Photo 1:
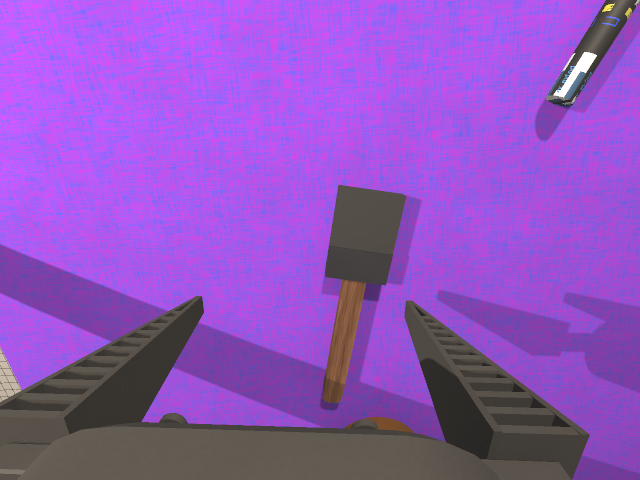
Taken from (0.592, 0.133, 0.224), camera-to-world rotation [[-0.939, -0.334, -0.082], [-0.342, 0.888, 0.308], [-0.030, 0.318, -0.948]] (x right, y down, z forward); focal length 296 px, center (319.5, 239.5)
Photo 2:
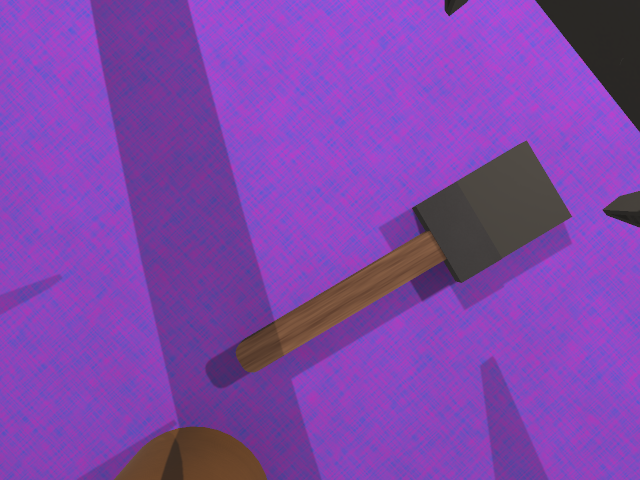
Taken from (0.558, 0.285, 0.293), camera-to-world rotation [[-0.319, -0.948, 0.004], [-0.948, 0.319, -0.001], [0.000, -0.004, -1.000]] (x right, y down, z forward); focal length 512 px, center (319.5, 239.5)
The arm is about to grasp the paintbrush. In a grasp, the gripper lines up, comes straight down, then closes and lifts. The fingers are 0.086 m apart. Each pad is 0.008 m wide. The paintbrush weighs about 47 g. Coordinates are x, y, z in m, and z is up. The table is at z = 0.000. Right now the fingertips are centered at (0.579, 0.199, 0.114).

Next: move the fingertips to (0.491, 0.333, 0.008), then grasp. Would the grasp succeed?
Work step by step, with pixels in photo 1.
Open fingertips: (309, 392) and (402, 395)
Their height above the table: 0.008 m
Way in: clear.
The fingers overlap it by 0.004 m from their tips.
Width at the pads: 0.018 m
Once gripped, the pads press on it head-on.
Weight: about 47 g
Center of mass: (353, 283), 0.113 m horizontally from the middle of where it's gripped
The pads can hold that.
Answer: Yes

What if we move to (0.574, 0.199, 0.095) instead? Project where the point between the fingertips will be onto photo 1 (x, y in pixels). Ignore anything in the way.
(317, 288)

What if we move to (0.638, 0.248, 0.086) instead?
(178, 317)
